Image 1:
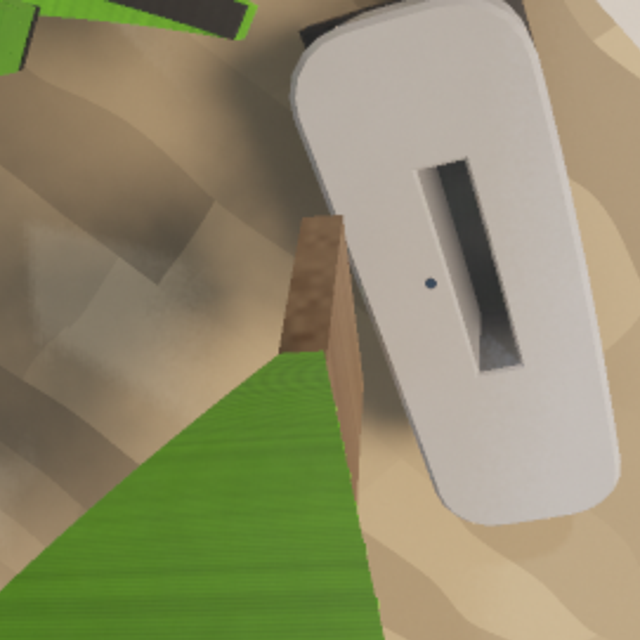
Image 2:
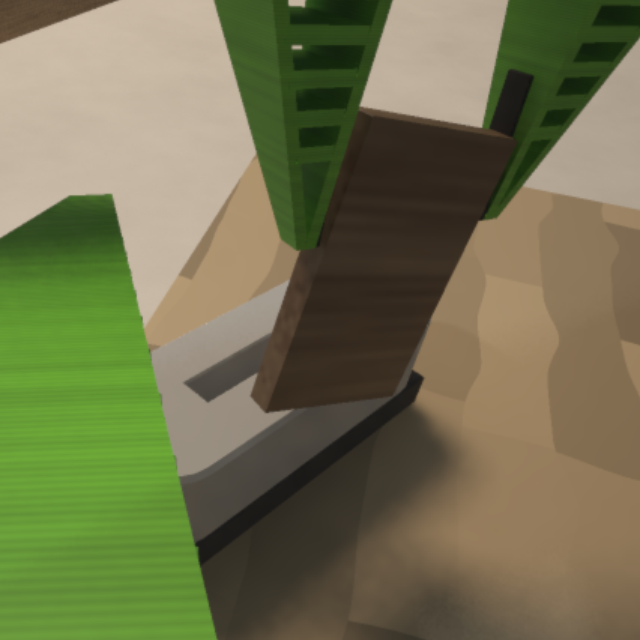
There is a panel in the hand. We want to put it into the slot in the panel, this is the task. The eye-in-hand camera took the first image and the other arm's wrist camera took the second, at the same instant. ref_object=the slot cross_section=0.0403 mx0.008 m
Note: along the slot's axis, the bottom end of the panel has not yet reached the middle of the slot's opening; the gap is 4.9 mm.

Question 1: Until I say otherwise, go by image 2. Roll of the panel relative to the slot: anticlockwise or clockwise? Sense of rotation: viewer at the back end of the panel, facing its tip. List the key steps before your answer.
Across its tip, its midline runs from (316, 389) to (332, 404)
Matched to the slot, that would run from (314, 389) to (335, 404)
So it's rolled about 15° clockwise
Answer: clockwise
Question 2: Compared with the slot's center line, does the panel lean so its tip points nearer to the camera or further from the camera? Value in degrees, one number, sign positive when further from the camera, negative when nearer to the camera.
-12
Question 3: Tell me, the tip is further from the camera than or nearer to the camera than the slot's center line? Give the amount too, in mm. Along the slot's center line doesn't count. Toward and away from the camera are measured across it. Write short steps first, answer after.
Image 2: tip at (324, 396), slot at (255, 357)
Image 1: tip at (335, 307), slot at (472, 273)
Let g be the gap along the axis, d the offset away from image 2's camera, and s the offset to the right in image 2
s ≈ 18.4 mm
In image 2 it looks -6.5 mm out along the axis: 0.77 g + 0.64 d - 0.04 s = -6.5
In image 1 it looks -23.0 mm across the axis (right is positive): 0.78 d - 0.63 s = -23.0
Solving: g = 4.7 mm, d = -14.6 mm
Answer: nearer, 14.6 mm
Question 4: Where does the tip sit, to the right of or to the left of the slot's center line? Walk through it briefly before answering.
Tip at (324, 396), slot at (255, 357)
Gap along the axis ≈ 4.9 mm
Pushed straight in, it lands at (320, 411)
Its miss has a component of 75.3 px to the right
Scale that way ≈ 4.09 px/mm
Offset = 75.3 / 4.09 = 18.4 mm
Answer: right
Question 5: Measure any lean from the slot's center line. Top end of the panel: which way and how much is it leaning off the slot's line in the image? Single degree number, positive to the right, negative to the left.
7°
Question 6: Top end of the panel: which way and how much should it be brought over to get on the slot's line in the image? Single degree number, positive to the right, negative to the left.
-7°
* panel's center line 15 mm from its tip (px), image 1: (329, 369)
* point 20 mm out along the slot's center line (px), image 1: (469, 328)
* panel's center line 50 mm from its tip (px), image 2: (414, 182)
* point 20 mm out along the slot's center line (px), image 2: (265, 292)
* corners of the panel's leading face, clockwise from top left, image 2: (249, 396), (375, 382), (392, 397), (265, 413)
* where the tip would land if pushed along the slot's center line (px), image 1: (340, 295)
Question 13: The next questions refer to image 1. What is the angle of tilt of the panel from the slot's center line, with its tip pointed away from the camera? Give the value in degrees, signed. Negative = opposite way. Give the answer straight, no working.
-12
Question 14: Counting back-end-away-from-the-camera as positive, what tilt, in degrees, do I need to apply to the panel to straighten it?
-12 degrees
